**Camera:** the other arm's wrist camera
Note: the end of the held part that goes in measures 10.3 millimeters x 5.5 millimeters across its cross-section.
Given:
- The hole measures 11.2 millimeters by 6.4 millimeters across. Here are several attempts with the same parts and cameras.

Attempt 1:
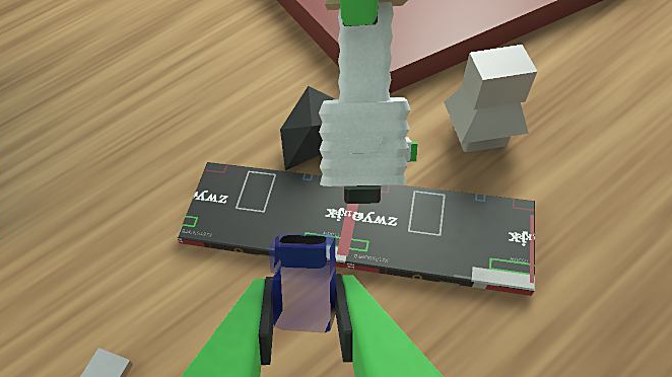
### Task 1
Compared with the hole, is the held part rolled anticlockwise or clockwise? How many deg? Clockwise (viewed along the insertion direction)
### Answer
anticlockwise, 7°

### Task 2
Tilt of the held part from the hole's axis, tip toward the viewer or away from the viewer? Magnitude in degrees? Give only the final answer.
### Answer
0°
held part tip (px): (362, 201)

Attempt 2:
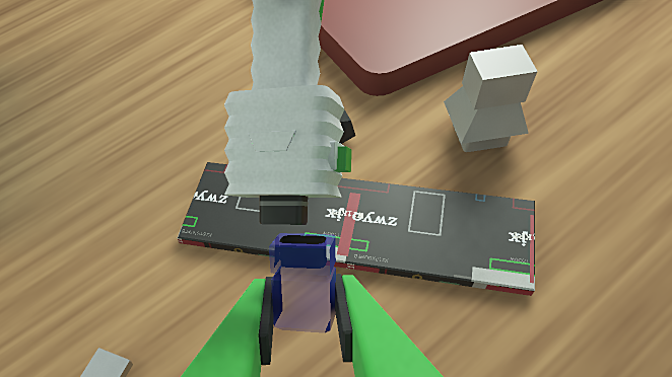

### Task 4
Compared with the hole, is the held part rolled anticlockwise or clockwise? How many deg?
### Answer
clockwise, 7°

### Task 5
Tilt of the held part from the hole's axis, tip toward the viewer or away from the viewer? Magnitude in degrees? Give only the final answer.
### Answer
toward, 16°
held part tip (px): (283, 224)

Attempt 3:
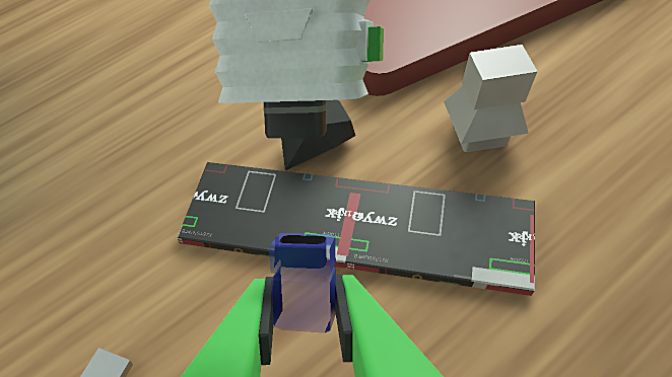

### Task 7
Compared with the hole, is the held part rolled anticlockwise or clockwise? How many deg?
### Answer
clockwise, 3°

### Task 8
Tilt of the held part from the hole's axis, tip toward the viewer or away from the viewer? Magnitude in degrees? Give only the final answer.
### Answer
0°
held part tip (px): (295, 136)

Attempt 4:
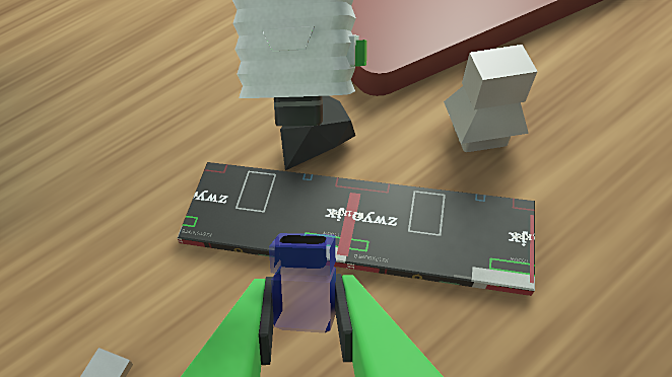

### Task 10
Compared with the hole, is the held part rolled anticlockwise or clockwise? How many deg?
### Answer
0°

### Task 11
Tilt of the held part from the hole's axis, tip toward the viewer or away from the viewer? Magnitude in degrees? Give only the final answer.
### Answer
0°
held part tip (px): (299, 124)

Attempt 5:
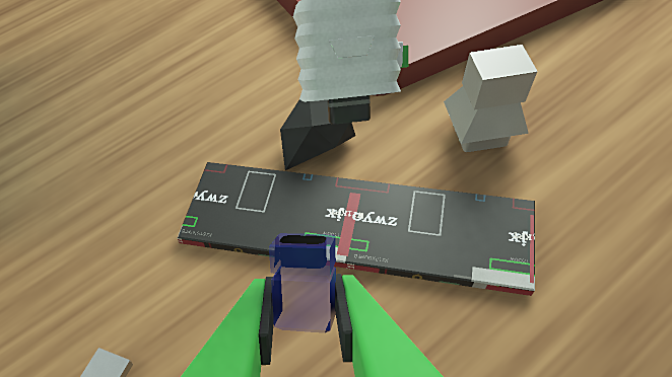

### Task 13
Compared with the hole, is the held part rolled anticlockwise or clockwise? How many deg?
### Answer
anticlockwise, 17°
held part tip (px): (349, 121)

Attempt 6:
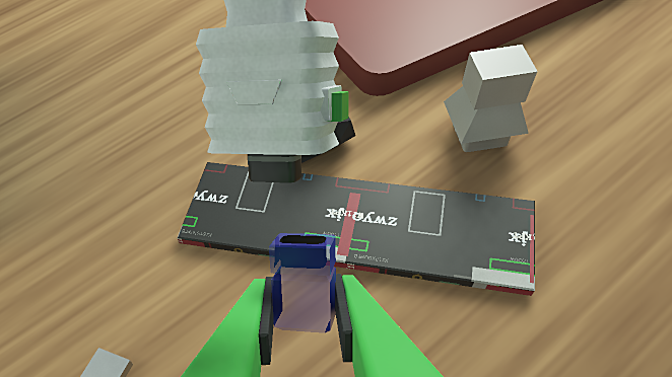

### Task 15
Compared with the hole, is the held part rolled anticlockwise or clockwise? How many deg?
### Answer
clockwise, 8°

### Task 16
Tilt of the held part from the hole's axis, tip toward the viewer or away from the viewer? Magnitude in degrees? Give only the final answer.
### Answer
0°
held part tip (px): (275, 179)

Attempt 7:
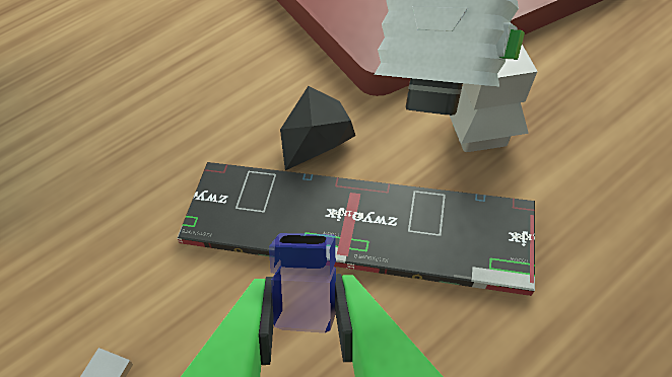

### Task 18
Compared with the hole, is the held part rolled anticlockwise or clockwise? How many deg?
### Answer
clockwise, 18°

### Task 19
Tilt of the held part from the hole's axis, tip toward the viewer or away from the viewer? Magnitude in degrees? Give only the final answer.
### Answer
toward, 1°
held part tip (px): (430, 112)

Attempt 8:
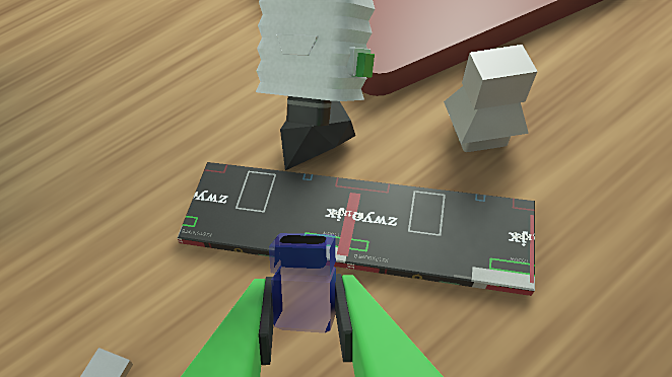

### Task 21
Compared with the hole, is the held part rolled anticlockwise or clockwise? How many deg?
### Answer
clockwise, 20°

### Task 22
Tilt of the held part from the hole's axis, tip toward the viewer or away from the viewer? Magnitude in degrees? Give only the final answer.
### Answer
0°
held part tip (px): (307, 123)
